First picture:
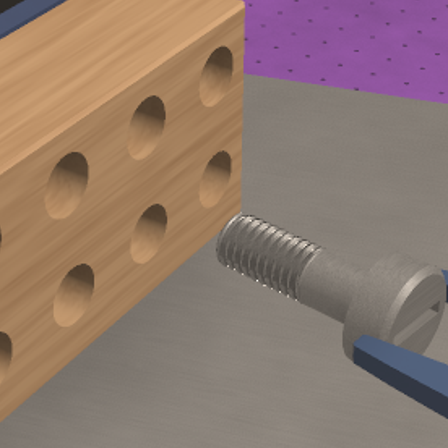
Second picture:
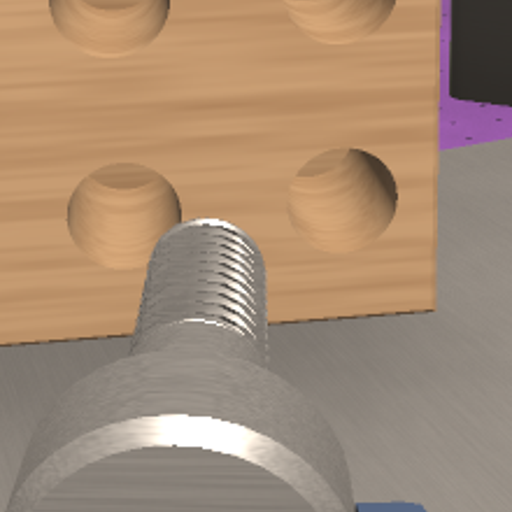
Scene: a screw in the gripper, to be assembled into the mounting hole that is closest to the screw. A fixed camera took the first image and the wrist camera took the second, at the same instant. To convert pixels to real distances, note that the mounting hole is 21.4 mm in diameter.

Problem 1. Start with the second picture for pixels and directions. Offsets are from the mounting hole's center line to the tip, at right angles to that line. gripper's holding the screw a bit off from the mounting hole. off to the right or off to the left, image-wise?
to the right
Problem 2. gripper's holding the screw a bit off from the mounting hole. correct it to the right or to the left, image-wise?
to the left
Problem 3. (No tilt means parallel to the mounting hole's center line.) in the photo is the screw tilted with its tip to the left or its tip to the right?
right
